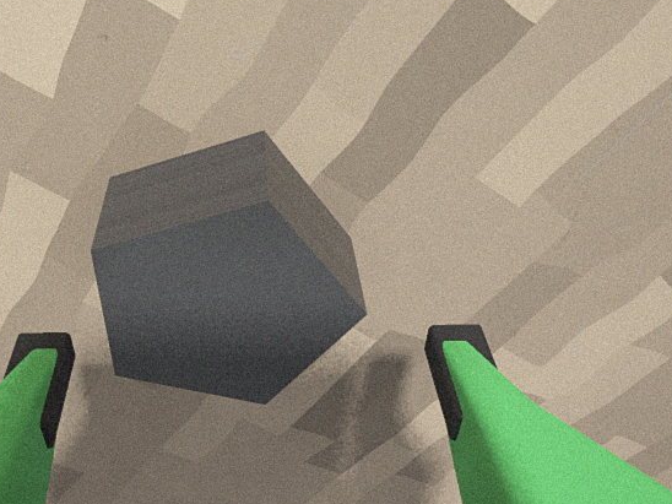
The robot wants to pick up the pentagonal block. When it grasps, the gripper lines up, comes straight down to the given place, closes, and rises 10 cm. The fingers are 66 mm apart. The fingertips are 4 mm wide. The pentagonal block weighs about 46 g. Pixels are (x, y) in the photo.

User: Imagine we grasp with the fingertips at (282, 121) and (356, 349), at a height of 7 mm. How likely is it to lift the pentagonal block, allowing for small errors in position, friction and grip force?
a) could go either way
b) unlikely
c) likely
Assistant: a
